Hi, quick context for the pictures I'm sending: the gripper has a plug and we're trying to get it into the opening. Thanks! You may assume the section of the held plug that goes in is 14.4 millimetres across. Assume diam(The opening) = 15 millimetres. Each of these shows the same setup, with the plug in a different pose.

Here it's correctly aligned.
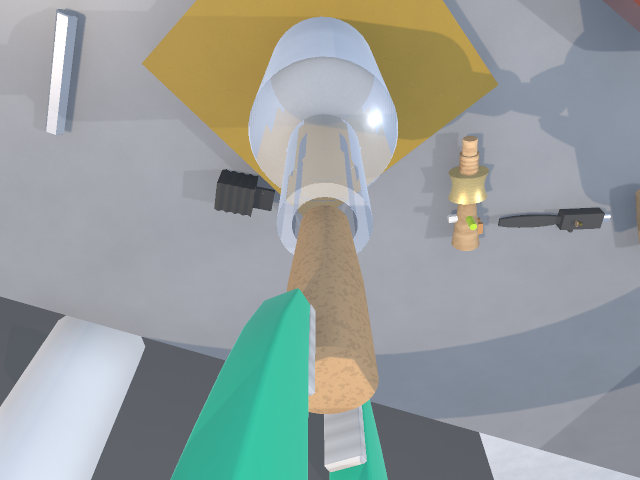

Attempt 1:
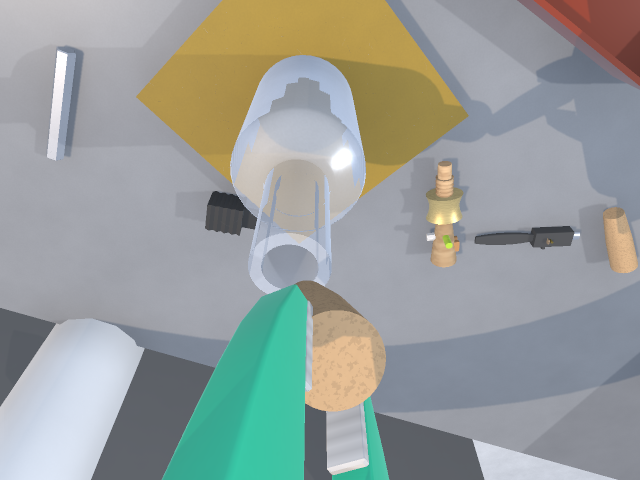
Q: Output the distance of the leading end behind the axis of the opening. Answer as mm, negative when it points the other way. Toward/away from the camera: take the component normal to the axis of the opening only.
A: +1
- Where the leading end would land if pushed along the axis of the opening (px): (307, 272)
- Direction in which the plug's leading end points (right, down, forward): [-0.13, -0.06, 0.99]
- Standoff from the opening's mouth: 12 mm
